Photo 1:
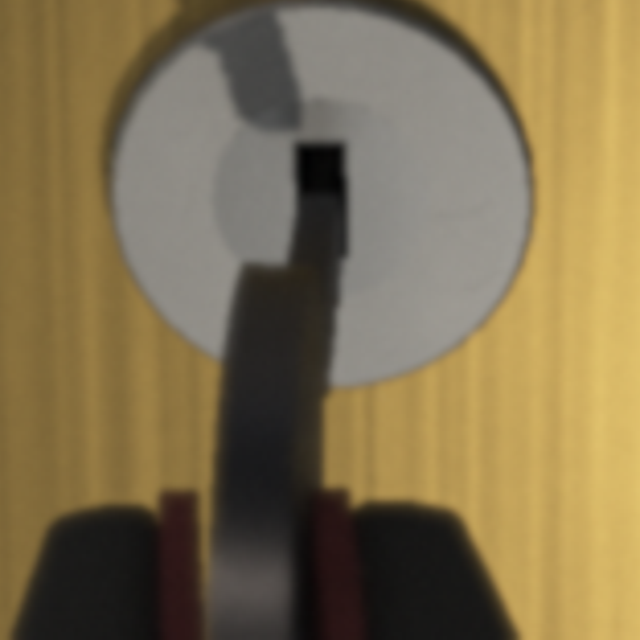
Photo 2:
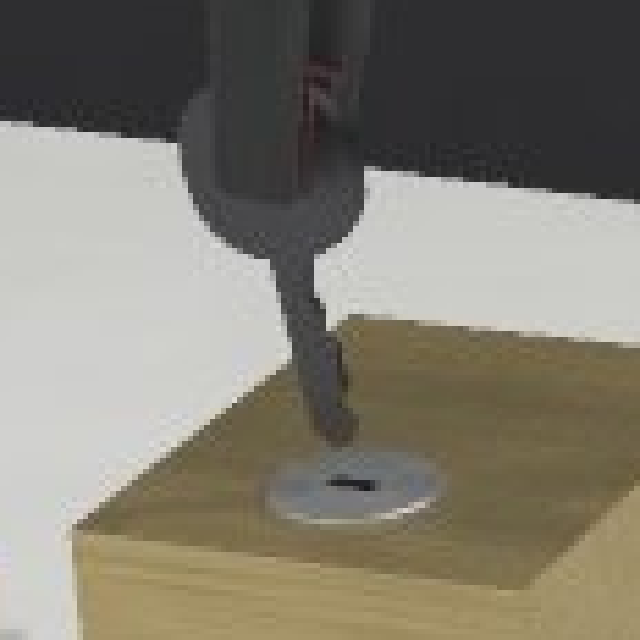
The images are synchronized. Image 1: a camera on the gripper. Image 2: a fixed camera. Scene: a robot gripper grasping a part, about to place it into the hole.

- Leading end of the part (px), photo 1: (322, 233)
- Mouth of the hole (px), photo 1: (321, 199)
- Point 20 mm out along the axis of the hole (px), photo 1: (324, 391)
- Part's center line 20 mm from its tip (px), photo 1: (299, 383)
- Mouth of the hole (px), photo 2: (352, 484)
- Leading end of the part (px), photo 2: (342, 444)
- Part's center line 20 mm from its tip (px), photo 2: (308, 310)
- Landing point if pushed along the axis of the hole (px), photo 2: (345, 483)
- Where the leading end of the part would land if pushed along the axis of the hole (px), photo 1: (321, 182)
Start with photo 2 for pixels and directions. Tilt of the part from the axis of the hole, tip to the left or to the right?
Right
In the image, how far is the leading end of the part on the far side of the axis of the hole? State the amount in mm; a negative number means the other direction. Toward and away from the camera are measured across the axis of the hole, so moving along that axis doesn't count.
0.6
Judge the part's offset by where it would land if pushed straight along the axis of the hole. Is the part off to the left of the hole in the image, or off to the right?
It's off to the left.
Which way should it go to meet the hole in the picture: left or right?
Right
